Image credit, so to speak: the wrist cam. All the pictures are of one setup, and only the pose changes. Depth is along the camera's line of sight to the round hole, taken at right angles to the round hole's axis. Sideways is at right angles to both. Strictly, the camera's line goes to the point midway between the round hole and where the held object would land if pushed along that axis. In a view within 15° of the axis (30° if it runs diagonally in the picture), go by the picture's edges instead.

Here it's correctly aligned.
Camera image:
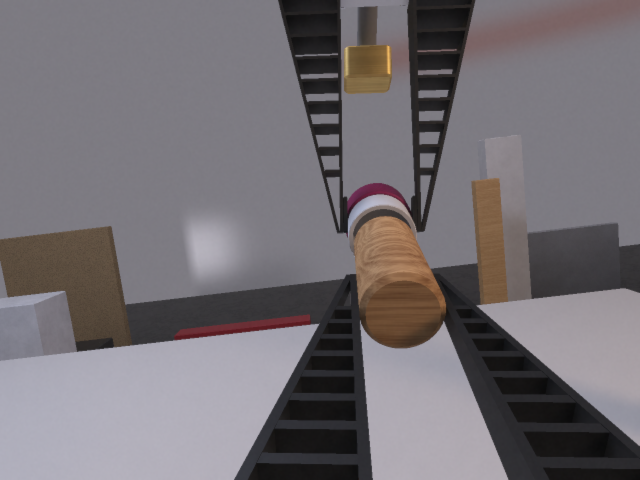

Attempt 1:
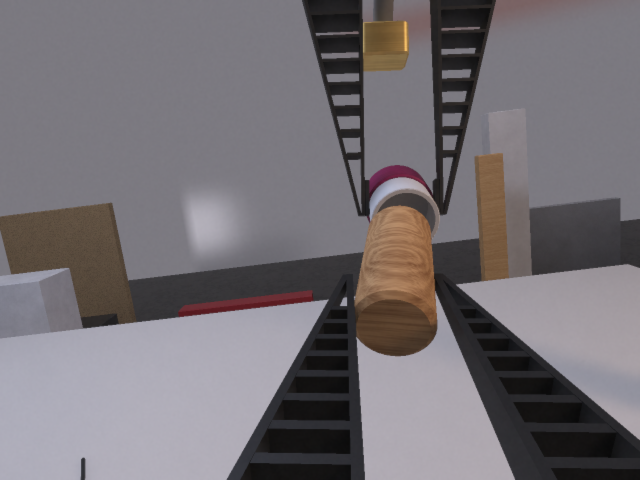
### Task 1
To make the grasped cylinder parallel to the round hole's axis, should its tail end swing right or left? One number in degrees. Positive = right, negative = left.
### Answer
10

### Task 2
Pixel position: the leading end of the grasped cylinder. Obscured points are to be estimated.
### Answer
(399, 231)

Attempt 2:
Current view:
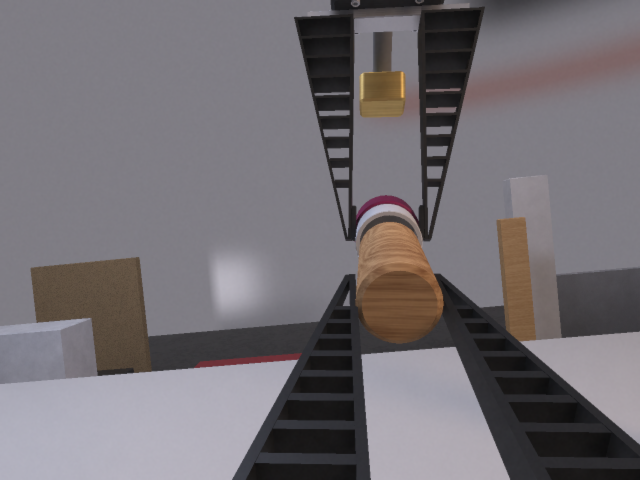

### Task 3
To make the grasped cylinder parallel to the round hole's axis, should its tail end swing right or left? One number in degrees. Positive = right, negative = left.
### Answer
0

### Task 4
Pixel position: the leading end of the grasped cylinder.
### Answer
(389, 250)

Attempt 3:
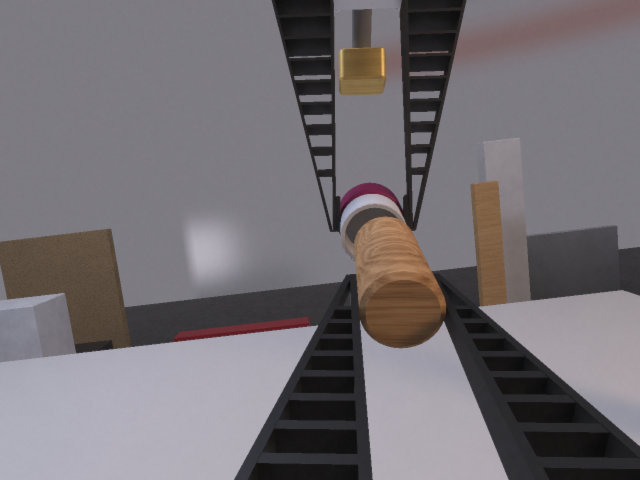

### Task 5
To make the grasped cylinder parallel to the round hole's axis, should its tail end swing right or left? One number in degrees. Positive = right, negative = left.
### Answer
0

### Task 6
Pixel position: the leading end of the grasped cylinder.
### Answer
(384, 244)
